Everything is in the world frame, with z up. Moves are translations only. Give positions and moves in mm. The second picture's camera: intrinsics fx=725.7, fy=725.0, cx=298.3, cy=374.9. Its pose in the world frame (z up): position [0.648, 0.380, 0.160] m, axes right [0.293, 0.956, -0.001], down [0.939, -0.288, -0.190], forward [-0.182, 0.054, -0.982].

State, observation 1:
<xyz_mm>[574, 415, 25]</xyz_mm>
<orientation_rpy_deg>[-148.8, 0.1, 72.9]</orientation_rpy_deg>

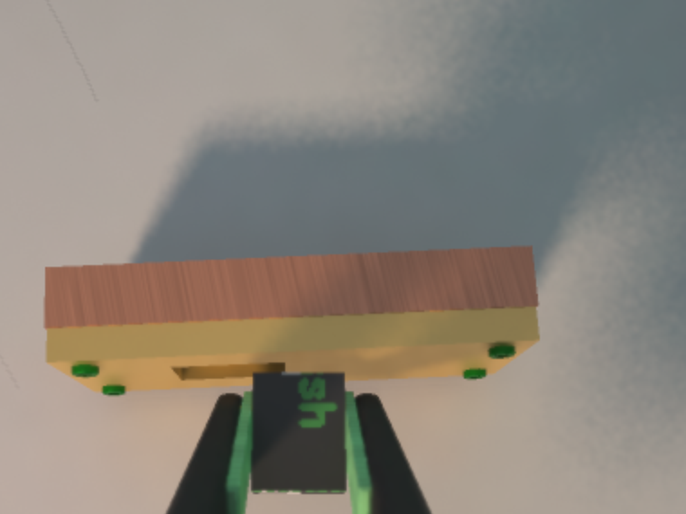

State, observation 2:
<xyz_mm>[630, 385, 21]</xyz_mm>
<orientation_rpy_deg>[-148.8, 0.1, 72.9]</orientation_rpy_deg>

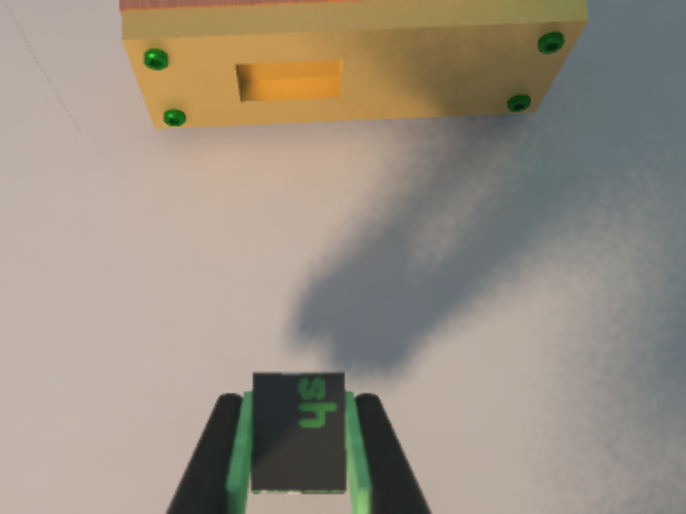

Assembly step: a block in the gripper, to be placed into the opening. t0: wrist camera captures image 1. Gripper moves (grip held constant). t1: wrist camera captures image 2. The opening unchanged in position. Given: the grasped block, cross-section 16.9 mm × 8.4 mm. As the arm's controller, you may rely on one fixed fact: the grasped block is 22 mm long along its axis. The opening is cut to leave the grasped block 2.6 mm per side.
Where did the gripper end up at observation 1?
[574, 415, 25]
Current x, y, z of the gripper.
[630, 385, 21]
